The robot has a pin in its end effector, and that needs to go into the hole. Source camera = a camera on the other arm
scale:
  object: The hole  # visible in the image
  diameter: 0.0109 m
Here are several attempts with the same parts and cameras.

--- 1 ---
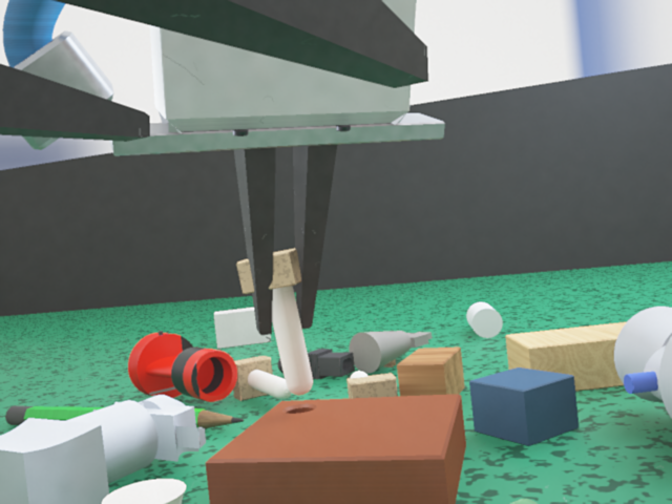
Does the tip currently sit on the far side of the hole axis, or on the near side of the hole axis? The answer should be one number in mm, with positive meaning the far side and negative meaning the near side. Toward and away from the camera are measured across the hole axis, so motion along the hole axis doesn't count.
-4.5

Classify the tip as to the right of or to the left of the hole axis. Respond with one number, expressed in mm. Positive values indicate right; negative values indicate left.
1.4

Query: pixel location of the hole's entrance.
[299, 408]

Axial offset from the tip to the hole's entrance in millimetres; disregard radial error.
6.3 mm

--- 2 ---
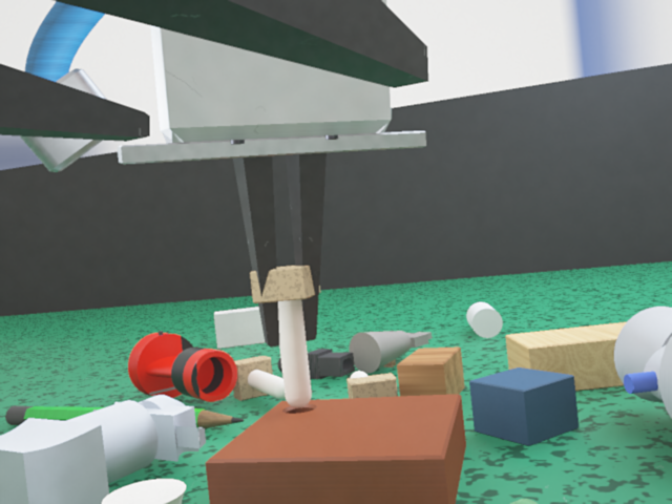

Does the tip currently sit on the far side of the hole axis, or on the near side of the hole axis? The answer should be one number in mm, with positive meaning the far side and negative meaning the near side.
0.0

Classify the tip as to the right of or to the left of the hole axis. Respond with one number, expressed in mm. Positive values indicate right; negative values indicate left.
0.0

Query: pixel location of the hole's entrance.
[299, 408]

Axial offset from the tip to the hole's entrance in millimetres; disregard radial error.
0.5 mm

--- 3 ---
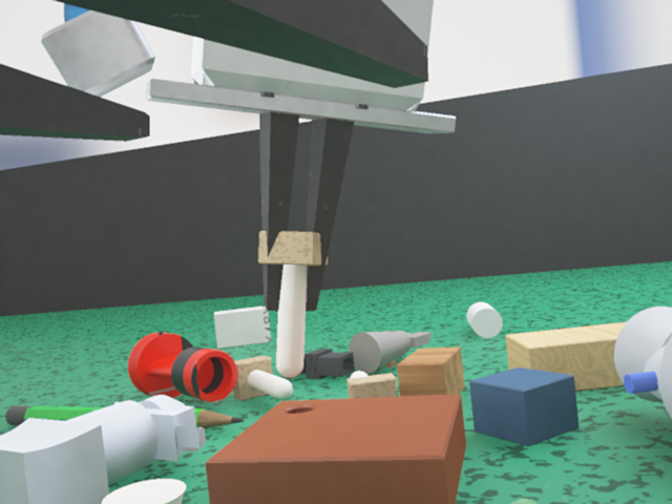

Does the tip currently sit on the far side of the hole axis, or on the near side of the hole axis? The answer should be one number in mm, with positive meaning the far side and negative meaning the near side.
-5.9

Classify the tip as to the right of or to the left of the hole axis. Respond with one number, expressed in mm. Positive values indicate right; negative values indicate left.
-2.6

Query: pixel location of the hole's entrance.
[299, 408]

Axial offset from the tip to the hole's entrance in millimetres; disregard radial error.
13.5 mm

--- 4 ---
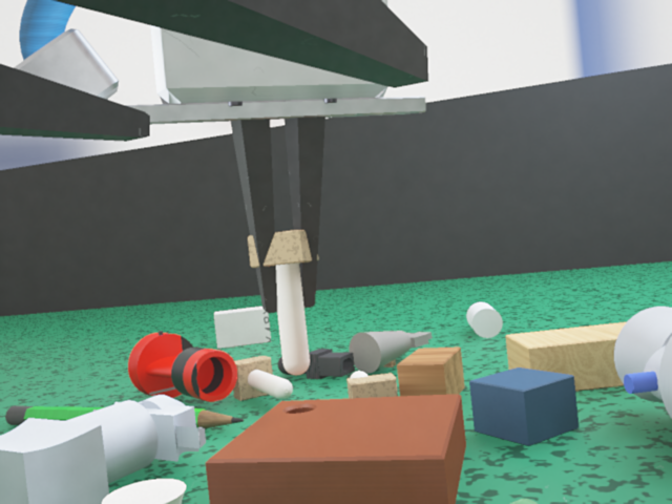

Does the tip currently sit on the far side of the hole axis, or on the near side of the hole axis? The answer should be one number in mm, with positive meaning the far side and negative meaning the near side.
-2.3

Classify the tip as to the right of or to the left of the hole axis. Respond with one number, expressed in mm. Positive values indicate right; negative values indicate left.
0.6

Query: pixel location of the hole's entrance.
[299, 408]

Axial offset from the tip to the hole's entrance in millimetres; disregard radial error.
13.3 mm
